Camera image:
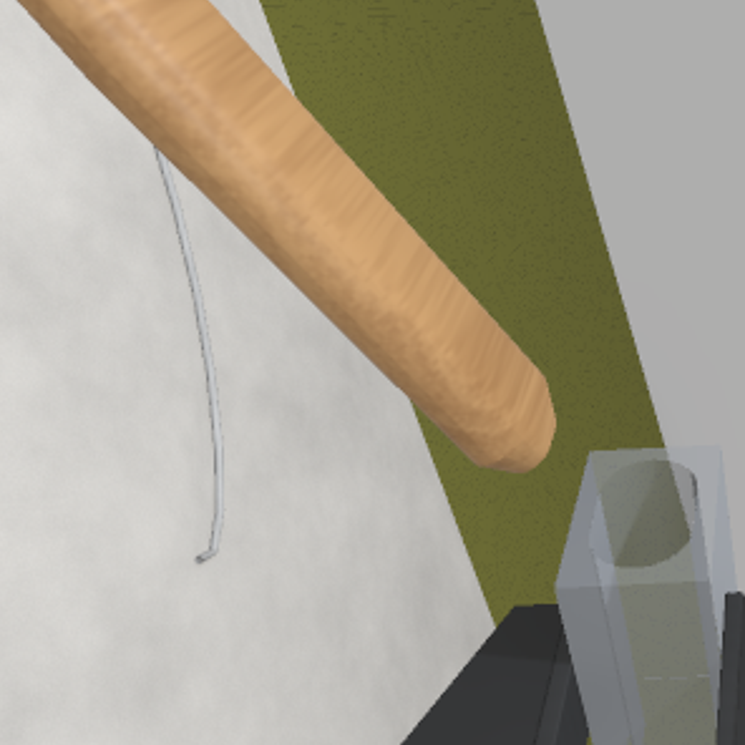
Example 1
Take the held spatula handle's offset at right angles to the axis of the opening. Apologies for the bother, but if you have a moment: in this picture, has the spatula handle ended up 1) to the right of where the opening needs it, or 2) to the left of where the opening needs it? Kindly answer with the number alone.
2
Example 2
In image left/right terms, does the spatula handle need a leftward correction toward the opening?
No
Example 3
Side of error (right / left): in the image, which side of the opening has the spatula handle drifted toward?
Left
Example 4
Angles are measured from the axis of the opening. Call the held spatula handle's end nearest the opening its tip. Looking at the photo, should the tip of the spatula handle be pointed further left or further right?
It should be pointed further left.
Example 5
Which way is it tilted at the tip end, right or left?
right
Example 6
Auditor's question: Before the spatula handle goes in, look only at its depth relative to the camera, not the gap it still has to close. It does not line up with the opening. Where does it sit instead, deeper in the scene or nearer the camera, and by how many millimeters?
Deeper in the scene, 10 mm
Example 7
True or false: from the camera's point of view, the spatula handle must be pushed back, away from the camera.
False
